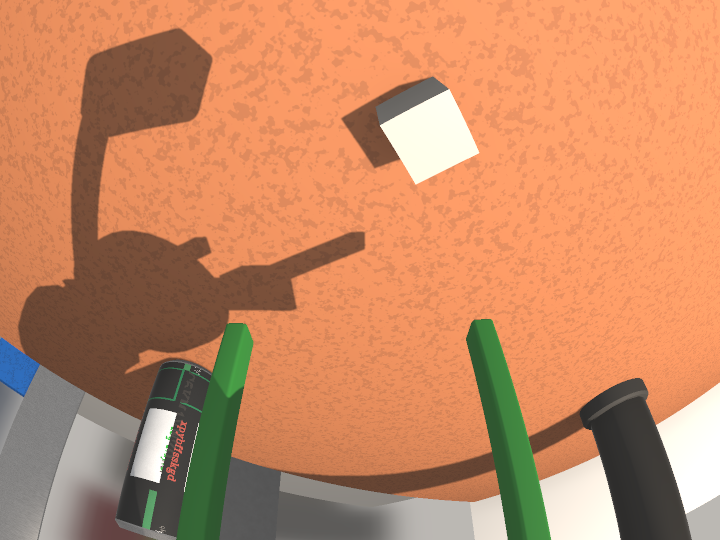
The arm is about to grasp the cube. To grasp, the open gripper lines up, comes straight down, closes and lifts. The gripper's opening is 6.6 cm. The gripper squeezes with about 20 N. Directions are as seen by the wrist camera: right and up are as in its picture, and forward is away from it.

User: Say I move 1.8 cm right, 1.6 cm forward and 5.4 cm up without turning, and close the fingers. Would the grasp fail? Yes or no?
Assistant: Yes

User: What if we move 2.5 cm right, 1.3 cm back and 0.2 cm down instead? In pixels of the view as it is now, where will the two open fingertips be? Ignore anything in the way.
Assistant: [328, 350] and [559, 338]

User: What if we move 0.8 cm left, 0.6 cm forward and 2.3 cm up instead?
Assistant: [233, 257] and [439, 253]

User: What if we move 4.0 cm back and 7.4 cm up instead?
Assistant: [214, 28] and [503, 26]

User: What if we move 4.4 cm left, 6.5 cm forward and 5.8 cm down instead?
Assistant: [218, 412] and [338, 418]
